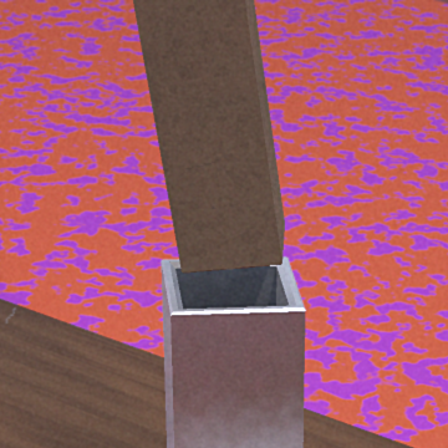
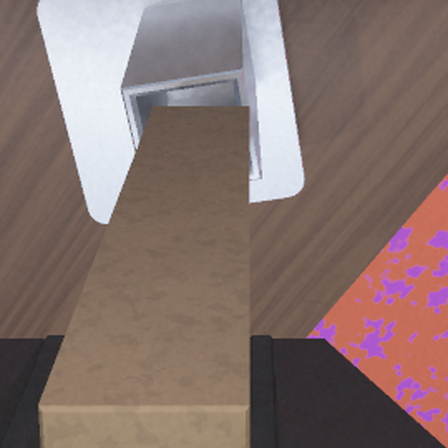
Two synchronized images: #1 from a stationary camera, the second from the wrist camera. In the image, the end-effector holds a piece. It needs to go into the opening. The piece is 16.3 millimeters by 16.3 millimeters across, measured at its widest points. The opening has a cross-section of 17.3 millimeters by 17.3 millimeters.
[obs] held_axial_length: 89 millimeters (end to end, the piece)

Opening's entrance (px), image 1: (231, 283)
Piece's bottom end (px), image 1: (235, 249)
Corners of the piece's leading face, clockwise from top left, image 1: (189, 233), (285, 225), (282, 265), (181, 274)
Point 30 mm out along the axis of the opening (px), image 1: (230, 109)
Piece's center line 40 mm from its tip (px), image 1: (197, 10)
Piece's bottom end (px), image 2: (202, 151)
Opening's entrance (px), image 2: (192, 135)
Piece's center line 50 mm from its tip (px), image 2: (181, 280)
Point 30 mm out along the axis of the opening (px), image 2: (184, 221)
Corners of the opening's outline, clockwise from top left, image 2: (135, 98), (232, 83), (248, 170), (154, 185)
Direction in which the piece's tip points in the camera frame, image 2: [0.00, -0.26, 0.97]
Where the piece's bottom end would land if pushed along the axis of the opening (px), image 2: (202, 137)
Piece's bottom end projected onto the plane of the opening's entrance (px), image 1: (235, 278)
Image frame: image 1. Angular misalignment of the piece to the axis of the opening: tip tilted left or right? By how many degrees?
Right, 8°
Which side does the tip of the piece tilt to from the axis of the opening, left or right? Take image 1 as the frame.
Right
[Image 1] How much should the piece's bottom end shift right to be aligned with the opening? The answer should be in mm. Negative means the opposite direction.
-0.6
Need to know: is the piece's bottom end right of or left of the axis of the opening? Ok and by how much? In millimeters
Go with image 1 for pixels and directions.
Right, 0.6 mm
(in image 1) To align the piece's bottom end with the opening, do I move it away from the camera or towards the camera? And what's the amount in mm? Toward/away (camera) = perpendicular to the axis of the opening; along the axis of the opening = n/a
Towards, 1.8 mm
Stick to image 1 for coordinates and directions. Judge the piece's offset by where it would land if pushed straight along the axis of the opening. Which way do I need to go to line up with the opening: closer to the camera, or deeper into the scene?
Closer to the camera.
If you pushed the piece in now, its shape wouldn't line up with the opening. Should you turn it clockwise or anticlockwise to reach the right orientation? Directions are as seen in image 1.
Turn it anticlockwise.
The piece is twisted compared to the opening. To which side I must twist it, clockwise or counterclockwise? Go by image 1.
Counterclockwise
